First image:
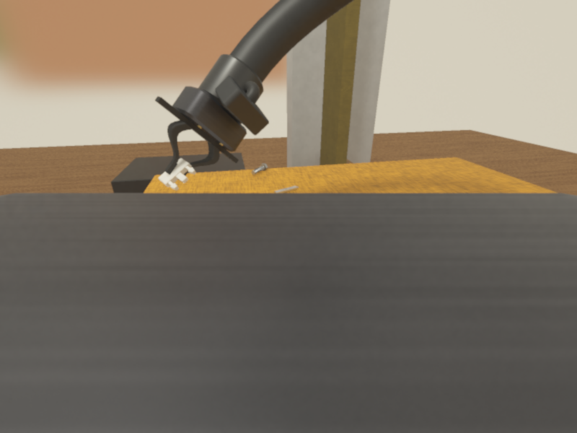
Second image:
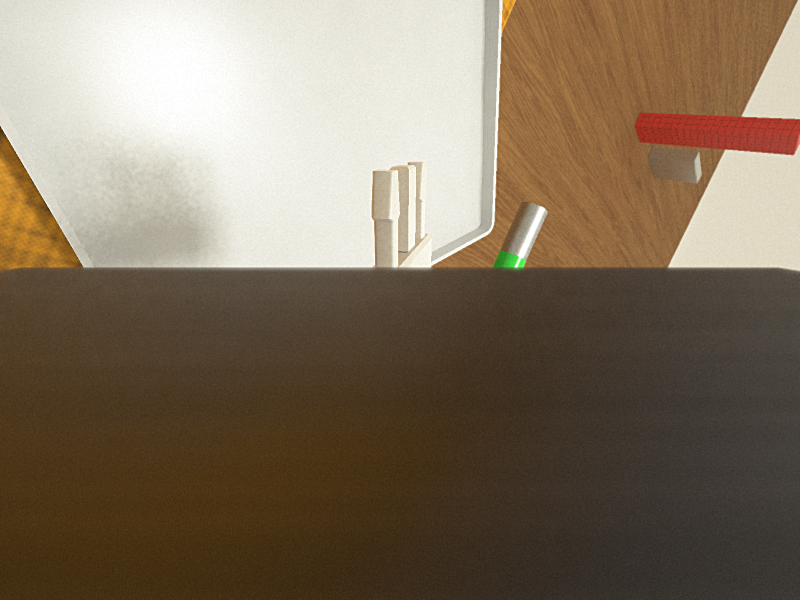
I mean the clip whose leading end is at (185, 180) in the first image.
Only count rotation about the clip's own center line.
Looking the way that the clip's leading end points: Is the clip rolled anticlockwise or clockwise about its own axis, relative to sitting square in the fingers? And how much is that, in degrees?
Anticlockwise, 15°

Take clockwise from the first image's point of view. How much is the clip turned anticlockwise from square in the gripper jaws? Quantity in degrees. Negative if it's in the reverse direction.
-15

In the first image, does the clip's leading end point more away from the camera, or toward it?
Toward

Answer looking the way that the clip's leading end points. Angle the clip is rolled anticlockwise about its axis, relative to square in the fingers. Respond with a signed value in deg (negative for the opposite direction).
+15
